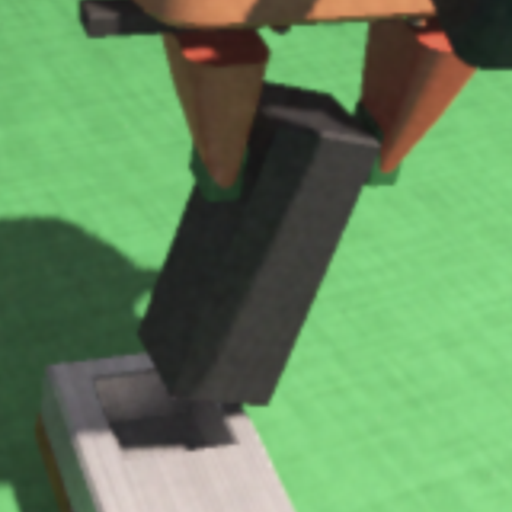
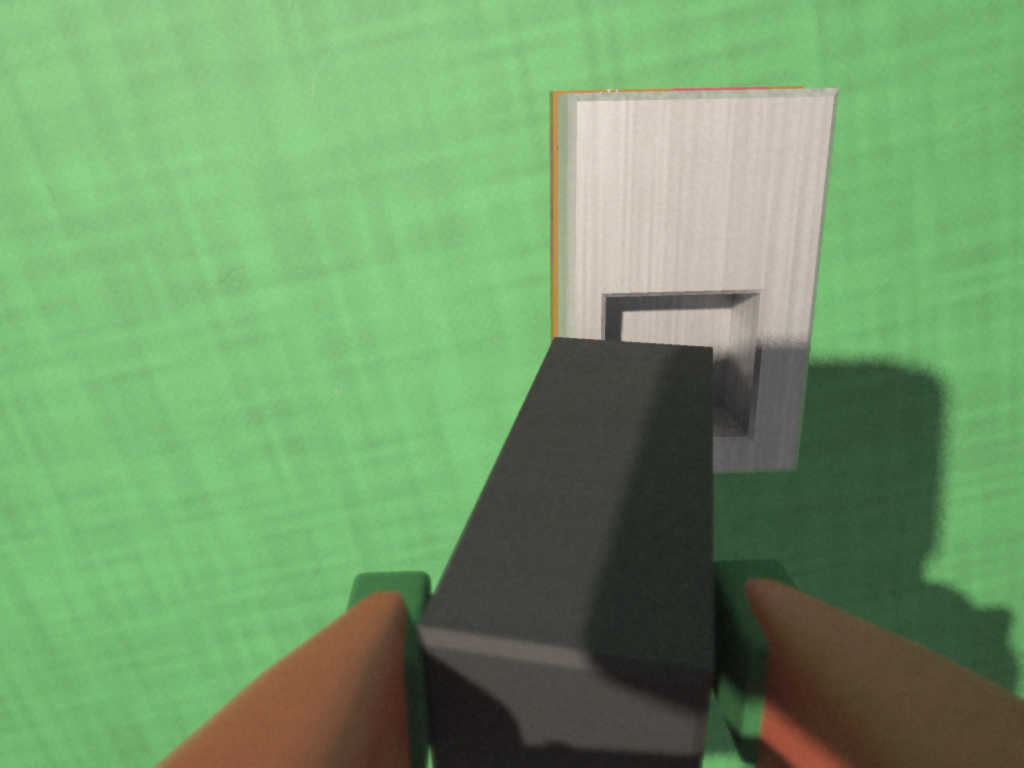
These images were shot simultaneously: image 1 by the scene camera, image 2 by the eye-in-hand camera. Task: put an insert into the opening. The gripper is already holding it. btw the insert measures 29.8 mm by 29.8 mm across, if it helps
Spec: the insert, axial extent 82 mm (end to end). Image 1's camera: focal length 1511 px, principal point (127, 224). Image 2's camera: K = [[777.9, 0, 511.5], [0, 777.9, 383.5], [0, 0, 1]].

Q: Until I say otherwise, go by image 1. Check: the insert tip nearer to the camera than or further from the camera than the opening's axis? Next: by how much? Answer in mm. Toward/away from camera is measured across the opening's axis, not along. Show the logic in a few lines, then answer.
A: Image 1: tip at (200, 373), opening at (163, 409)
Image 2: tip at (629, 408), opening at (680, 370)
Let g be the gap along the axis, d the offset away from image 1's camera, and s the offset to the right in image 1
s ≈ 8.4 mm
In image 1 it looks 11.3 mm out along the axis: 0.73 g + 0.69 d - 0.01 s = 11.3
In image 2 it looks -12.5 mm across the axis (right is positive): -0.88 d - 0.47 s = -12.5
Solving: g = 6.4 mm, d = 9.7 mm
Answer: Further, 9.7 mm
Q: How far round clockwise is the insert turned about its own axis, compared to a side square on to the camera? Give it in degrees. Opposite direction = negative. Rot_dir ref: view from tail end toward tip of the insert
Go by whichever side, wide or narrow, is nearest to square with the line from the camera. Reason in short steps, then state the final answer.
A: Across its tip, its midline runs from (155, 368) to (243, 377)
Square to the camera, that would run from (154, 354) to (246, 392)
So it's rolled about 32° anticlockwise
Answer: -32
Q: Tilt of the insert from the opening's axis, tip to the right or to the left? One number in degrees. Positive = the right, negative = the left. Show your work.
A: Tip at (200, 373)
50 mm back along its center line: (263, 217)
If it were straight, that would be at (224, 228)
The difference has a component of 37.9 px to the right
At about 3.88 px/mm, that's 37.9 / 3.88 = 9.8 mm
Its tail end leans asin(9.8 / 50) = 11° that way, so its tip points to the left
Answer: -11
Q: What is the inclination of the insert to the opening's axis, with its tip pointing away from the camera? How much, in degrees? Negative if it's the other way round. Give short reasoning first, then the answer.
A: If it were straight, the insert would be seen about 48° from end-on
It's seen about 61° from end-on
Its tail end leans 61 - 48 = 13° further from the camera, so its tip points nearer to the camera
Answer: -13
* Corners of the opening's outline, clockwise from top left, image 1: (93, 378), (199, 364), (235, 441), (124, 457)
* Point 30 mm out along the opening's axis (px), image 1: (175, 326)
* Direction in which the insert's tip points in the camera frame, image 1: [-0.31, 0.86, 0.41]
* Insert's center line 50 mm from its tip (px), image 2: (596, 568)
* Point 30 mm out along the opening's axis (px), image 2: (723, 425)
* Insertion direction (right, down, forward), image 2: [-0.04, -0.33, 0.94]
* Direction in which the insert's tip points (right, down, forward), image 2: [0.22, -0.43, 0.88]
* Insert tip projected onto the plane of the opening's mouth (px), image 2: (623, 397)
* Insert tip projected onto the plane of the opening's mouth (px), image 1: (197, 390)
